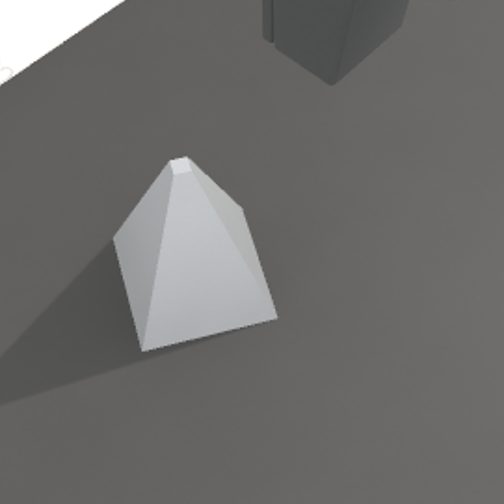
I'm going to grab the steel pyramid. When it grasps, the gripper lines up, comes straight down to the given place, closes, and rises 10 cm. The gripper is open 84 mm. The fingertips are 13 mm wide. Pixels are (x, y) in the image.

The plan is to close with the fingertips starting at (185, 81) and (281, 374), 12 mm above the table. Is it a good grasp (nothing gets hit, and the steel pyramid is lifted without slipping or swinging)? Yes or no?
Yes
